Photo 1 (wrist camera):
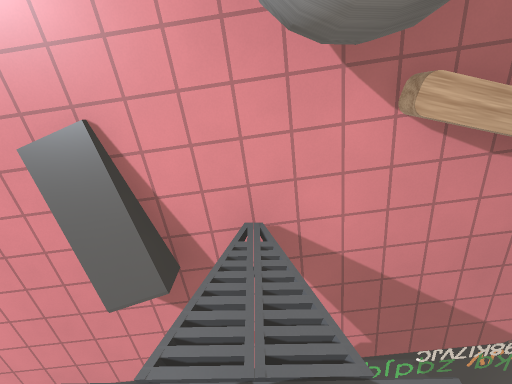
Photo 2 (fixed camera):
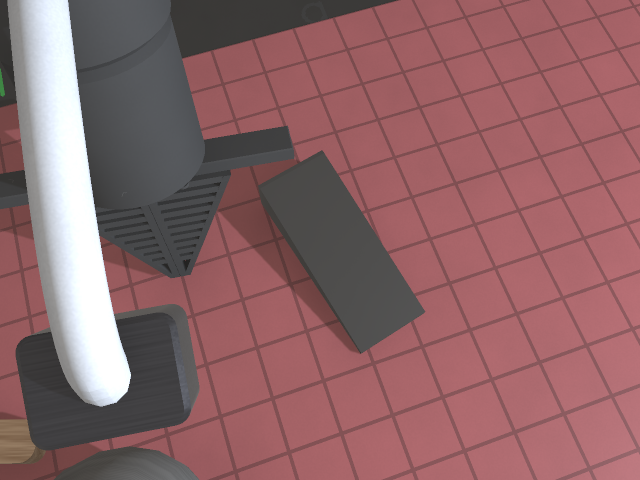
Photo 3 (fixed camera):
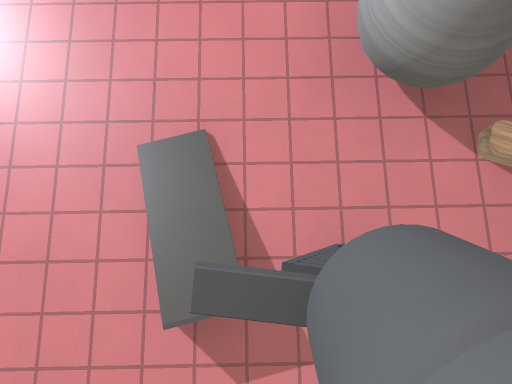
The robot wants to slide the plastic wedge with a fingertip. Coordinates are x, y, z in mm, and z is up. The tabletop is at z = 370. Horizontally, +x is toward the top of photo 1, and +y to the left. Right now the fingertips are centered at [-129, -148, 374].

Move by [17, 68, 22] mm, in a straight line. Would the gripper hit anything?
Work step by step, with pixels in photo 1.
Path of the gripper's tip: [253, 226] to [96, 219]
Height above the table: 4 mm to 26 mm
Nothing is in the way.
Answer: No

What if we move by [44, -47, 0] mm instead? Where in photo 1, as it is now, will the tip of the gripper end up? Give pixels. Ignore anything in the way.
[351, 144]
